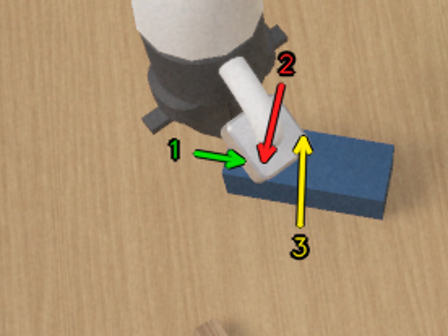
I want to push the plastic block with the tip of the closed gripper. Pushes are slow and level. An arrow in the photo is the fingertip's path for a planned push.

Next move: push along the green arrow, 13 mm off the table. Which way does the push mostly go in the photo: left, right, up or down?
right

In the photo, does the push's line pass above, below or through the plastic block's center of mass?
Through it

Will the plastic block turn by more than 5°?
No.
